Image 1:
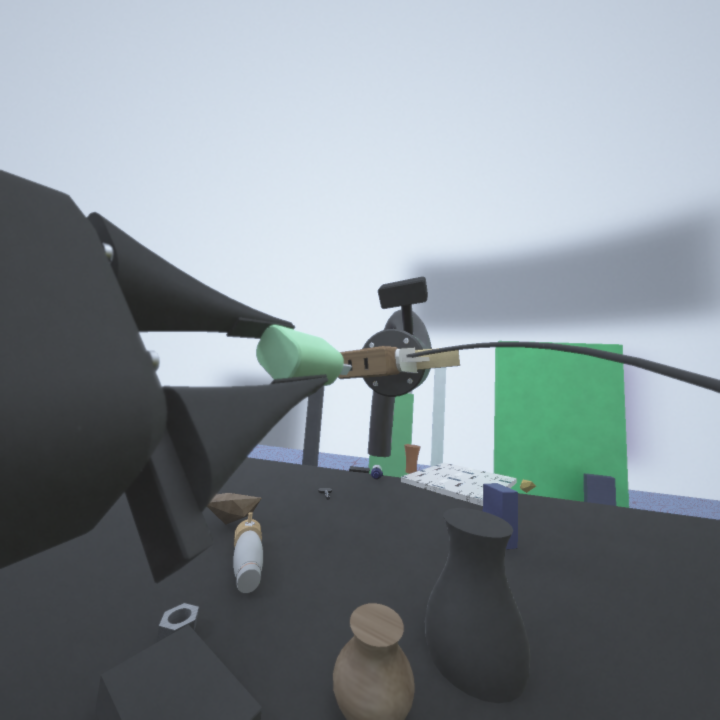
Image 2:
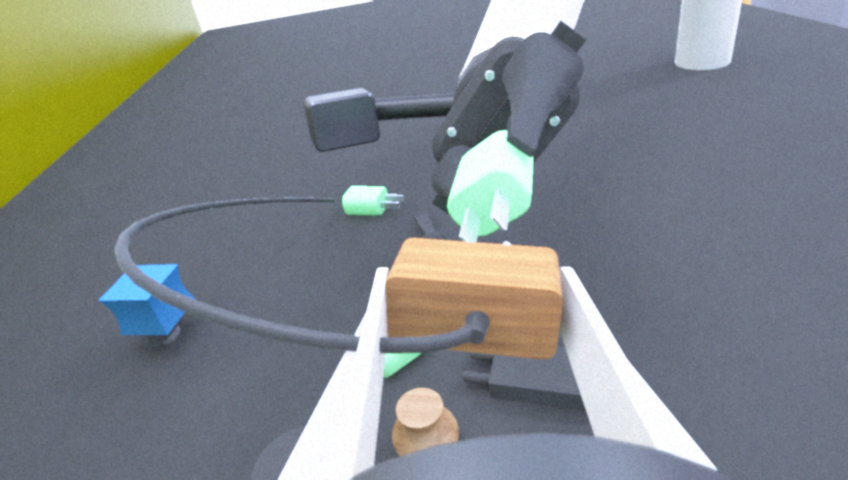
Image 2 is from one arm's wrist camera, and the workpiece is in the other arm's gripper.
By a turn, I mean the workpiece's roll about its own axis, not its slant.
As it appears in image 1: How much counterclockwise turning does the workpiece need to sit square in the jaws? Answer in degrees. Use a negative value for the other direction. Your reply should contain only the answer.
-18

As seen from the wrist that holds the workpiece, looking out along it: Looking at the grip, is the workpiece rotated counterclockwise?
Yes

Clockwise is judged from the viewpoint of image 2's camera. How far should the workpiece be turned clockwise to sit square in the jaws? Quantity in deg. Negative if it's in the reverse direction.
-18

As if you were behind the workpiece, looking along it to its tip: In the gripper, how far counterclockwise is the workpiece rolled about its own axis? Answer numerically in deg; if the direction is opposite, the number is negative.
18
